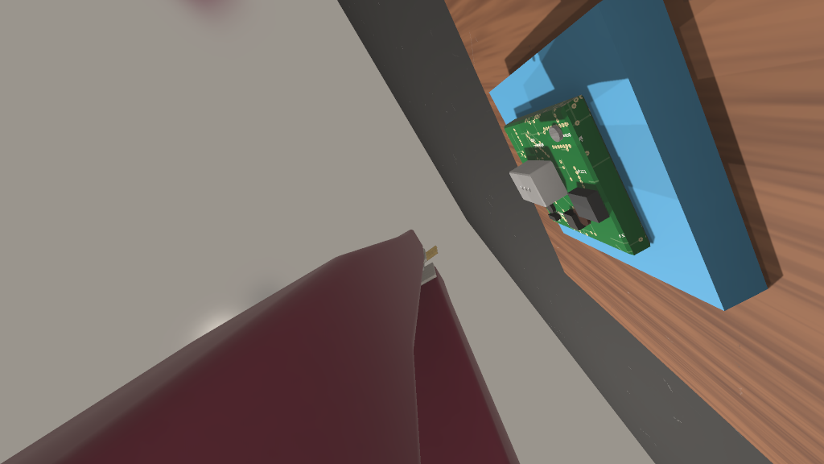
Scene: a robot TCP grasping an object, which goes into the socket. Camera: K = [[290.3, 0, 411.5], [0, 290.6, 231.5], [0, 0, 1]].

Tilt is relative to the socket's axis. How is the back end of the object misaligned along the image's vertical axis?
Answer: Tilted down
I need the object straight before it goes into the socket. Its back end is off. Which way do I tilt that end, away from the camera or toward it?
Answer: Toward the camera.
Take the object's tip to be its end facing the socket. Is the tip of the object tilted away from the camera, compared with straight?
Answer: No
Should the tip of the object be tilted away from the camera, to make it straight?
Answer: Yes
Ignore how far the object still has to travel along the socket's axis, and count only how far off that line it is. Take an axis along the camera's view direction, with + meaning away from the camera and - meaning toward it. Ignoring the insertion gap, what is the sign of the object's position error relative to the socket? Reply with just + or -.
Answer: +
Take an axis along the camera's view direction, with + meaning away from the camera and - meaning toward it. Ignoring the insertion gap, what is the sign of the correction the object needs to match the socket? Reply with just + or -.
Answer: -
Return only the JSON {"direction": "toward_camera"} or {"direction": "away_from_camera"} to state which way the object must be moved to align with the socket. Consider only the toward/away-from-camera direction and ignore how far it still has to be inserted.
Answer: {"direction": "toward_camera"}
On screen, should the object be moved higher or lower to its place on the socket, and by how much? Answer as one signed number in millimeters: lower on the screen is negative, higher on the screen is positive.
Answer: +1.9 mm
